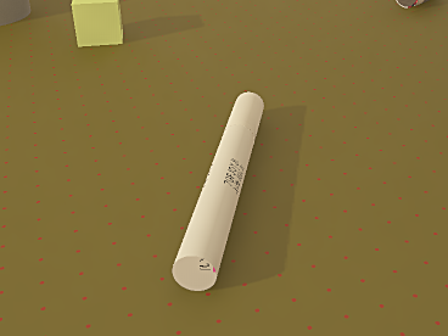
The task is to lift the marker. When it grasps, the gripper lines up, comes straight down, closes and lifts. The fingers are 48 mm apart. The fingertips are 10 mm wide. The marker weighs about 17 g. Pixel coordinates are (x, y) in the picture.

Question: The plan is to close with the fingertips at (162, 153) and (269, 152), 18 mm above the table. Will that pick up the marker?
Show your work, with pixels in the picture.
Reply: Way in: clear.
Between the pads: nothing. They close 2 mm short of it.
Answer: No.
